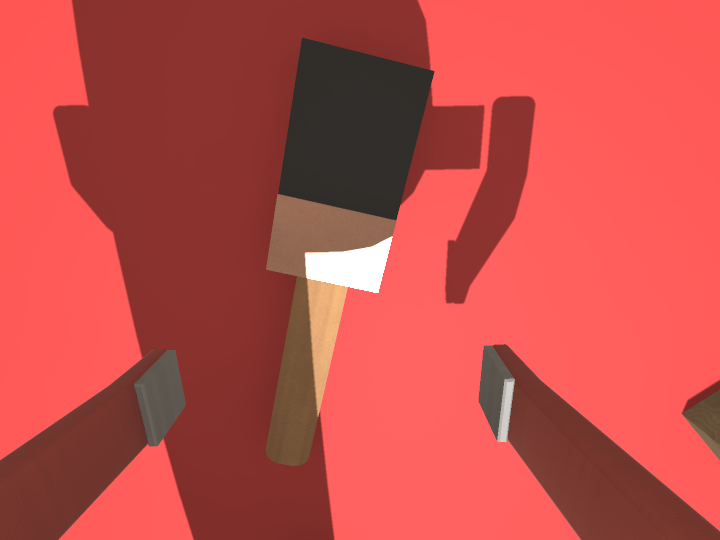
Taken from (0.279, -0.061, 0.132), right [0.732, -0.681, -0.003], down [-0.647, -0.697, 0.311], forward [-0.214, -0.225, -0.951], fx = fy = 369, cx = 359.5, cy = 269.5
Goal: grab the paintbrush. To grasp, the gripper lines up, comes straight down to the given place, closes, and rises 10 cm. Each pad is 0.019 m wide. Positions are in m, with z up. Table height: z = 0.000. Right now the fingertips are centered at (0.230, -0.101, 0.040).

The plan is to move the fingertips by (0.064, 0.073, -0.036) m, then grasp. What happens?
A finger catches its edge, and pushes it aside.

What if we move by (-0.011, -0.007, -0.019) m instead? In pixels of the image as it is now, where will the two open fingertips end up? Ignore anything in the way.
(202, 375) and (450, 371)
